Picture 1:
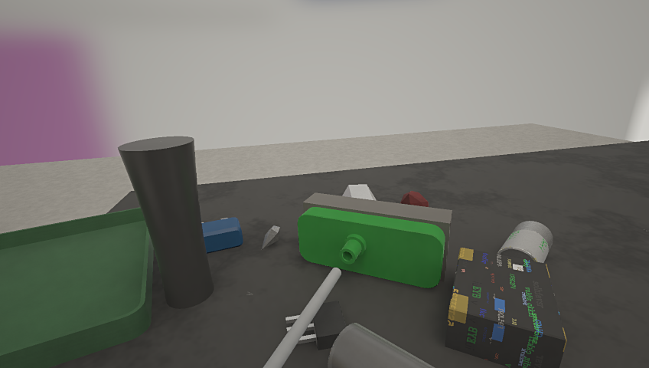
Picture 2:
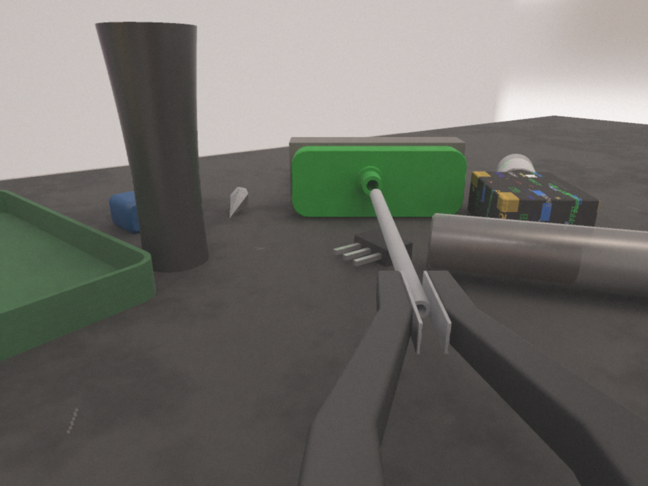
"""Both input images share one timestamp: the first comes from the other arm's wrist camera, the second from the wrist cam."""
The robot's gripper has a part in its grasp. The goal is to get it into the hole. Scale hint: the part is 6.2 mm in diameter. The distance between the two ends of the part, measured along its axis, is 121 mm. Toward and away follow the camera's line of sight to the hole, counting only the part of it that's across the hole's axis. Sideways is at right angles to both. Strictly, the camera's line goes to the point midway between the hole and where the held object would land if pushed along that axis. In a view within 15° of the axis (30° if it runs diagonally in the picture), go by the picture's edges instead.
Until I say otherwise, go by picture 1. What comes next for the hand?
It's lined up and straight, so slide it straight in.
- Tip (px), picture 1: [336, 272]
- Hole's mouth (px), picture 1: [347, 256]
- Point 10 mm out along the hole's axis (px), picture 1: [341, 264]
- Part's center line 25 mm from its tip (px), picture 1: [319, 298]
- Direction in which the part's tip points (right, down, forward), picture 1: [0.41, -0.32, 0.85]
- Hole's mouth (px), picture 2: [372, 186]
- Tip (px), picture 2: [375, 194]
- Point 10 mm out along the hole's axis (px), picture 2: [374, 190]
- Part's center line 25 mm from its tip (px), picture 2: [381, 208]
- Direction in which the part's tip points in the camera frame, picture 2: [0.00, -0.37, 0.93]
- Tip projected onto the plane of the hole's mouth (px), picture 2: [372, 185]
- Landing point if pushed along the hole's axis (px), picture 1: [347, 256]
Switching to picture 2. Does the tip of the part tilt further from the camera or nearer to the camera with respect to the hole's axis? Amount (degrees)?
0°
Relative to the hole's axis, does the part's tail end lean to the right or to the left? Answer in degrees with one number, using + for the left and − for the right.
0
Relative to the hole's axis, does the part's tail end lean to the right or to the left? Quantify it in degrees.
0°
